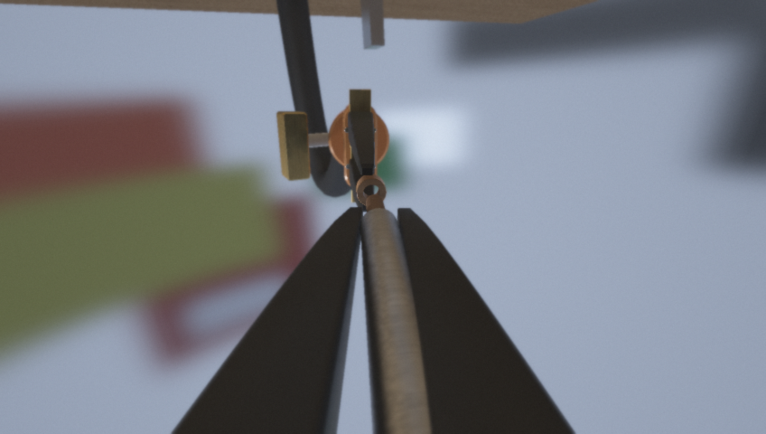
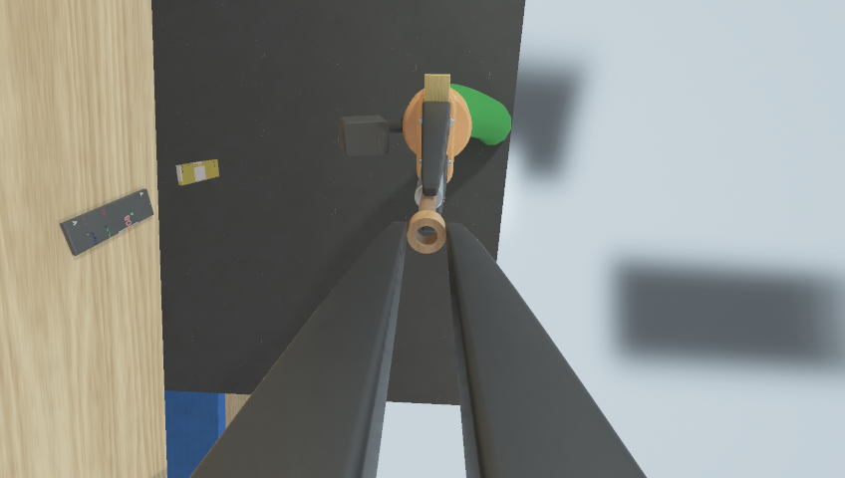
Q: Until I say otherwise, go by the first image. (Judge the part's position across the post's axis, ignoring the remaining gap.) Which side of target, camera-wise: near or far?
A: Far.
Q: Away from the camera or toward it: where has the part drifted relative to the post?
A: Away from it
